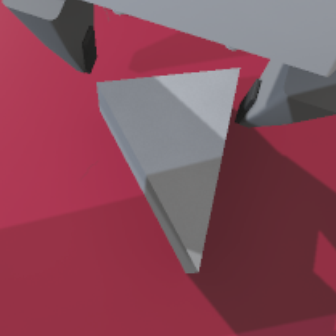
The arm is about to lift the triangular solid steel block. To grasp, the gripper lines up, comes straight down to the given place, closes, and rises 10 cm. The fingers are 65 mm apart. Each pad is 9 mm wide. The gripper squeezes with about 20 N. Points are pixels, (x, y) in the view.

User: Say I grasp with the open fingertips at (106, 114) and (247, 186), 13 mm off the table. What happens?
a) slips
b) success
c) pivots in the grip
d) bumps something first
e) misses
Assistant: d
